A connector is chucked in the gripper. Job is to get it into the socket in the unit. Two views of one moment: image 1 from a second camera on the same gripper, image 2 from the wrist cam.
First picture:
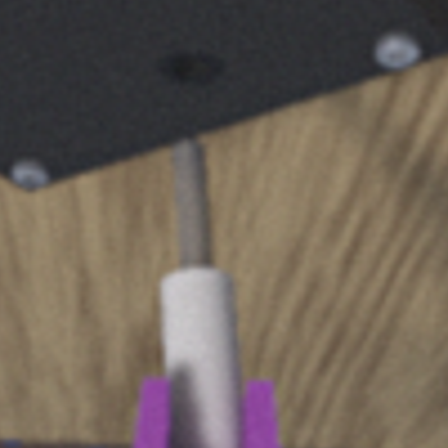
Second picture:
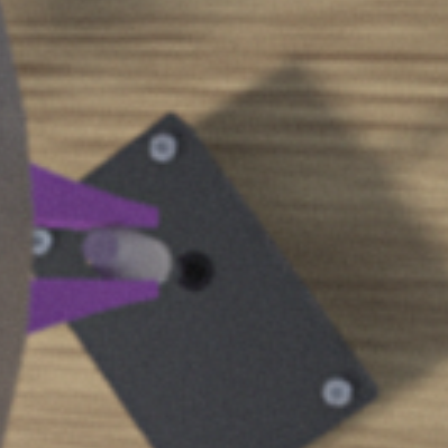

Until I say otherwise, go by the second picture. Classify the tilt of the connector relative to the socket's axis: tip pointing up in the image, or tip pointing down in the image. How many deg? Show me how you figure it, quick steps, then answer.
Tip at (171, 271)
30 mm back along its center line: (127, 256)
If it were straight, that would be at (128, 271)
The difference has a component of 15.5 px up in the image
At about 6.34 px/mm, that's 15.5 / 6.34 = 2.4 mm
Its tail end leans asin(2.4 / 30) = 5° that way, so its tip points down in the image
Answer: 5° down

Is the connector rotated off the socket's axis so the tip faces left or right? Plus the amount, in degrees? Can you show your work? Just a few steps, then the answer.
Tip at (171, 271)
30 mm back along its center line: (127, 256)
If it were straight, that would be at (128, 271)
The difference has a component of 0.9 px left
At about 6.18 px/mm, that's 0.9 / 6.18 = 0.1 mm
Its tail end leans asin(0.1 / 30) = 0° that way
Answer: 0°

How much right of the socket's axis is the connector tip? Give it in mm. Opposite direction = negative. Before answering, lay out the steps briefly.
Tip at (171, 271), socket at (194, 271)
Gap along the axis ≈ 12.0 mm
Pushed straight in, it lands at (184, 271)
Its miss has a component of 9.7 px left
Scale that way ≈ 4.9 px/mm
Offset = 9.7 / 4.9 = 2.0 mm
Answer: -2.0
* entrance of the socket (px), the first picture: (191, 68)
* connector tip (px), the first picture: (188, 144)
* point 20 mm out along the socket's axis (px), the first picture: (187, 212)
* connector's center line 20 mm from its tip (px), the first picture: (198, 299)
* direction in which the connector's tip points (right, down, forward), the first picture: [-0.07, -0.90, 0.42]
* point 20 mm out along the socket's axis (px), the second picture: (172, 271)
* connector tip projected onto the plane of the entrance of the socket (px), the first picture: (191, 59)

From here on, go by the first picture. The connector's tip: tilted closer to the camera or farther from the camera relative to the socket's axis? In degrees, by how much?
0°
